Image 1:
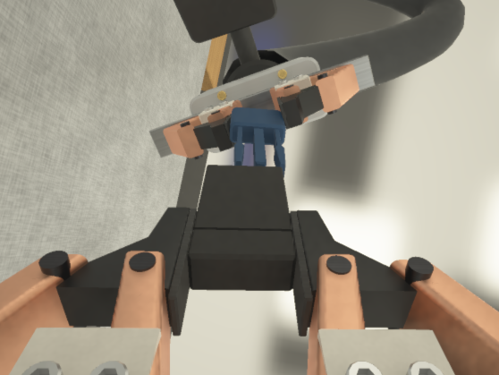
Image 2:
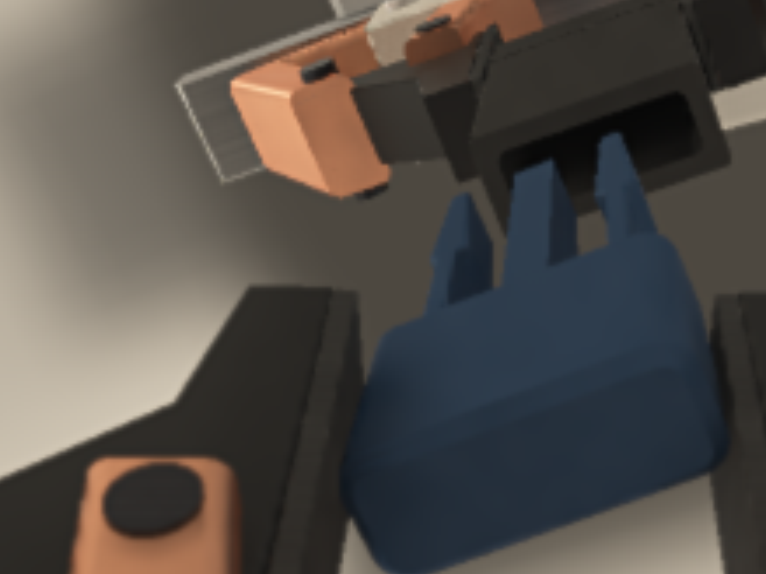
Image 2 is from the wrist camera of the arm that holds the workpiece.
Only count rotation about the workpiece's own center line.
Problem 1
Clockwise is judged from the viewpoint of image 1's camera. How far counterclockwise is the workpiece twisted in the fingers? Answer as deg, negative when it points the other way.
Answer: -24

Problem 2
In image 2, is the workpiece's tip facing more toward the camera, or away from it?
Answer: away

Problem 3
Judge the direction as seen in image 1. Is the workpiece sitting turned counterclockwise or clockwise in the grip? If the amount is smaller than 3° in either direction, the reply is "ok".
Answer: clockwise
